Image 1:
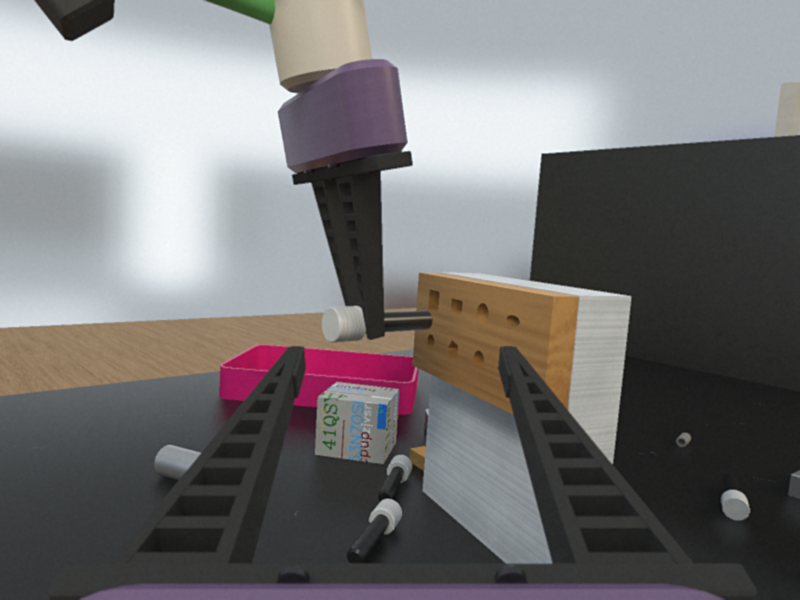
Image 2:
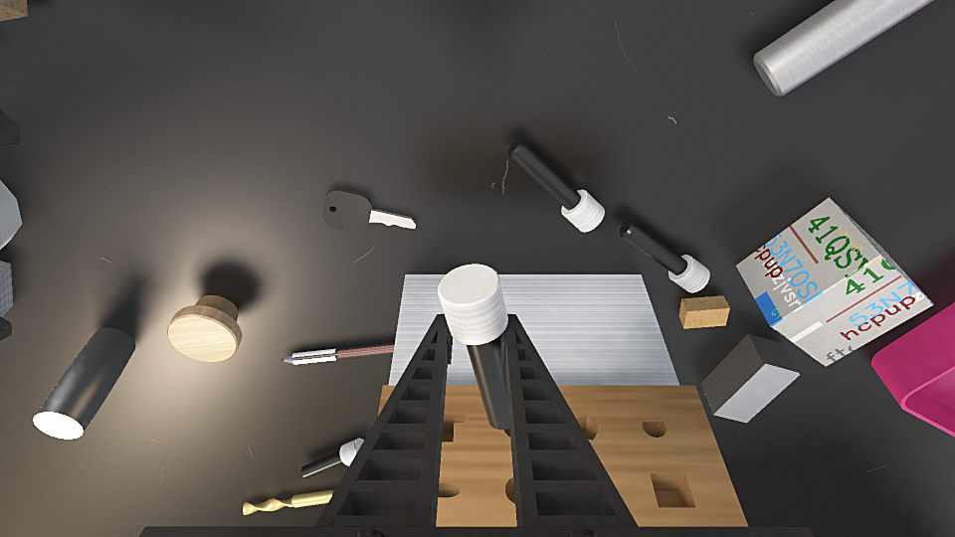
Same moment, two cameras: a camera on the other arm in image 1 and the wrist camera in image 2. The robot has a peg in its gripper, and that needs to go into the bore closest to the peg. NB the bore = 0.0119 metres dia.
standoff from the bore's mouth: 40.5 mm
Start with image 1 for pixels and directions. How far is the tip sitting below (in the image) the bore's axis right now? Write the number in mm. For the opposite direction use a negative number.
3.8
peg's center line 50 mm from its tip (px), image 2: (475, 312)
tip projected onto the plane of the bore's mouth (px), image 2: (500, 483)
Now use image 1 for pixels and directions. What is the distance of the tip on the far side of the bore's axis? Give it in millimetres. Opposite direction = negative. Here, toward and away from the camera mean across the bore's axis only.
-7.1
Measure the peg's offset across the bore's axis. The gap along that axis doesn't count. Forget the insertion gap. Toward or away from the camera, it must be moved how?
Away from the camera
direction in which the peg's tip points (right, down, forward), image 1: [0.79, -0.02, 0.61]
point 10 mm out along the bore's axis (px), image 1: (468, 313)
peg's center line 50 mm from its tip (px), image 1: (349, 323)
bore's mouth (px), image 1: (482, 313)
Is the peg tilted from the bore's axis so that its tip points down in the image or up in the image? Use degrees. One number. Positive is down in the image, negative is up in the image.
-2
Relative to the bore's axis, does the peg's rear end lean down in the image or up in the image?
down
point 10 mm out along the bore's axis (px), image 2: (522, 475)
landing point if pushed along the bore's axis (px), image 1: (489, 319)
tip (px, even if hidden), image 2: (503, 419)
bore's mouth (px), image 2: (520, 490)
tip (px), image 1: (428, 320)
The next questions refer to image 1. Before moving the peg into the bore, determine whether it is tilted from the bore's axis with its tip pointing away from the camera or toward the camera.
away
